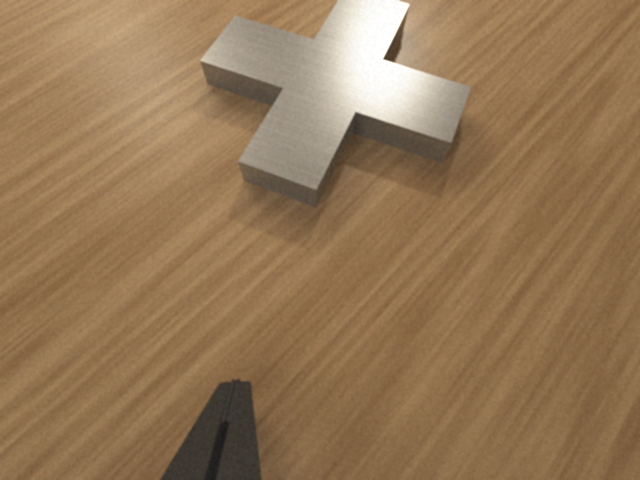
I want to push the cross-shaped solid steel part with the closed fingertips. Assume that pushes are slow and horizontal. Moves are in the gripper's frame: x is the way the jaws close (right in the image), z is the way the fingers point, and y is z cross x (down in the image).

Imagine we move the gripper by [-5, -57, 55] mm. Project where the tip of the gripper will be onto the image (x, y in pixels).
[233, 138]

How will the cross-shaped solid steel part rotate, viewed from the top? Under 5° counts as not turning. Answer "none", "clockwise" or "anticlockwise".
clockwise
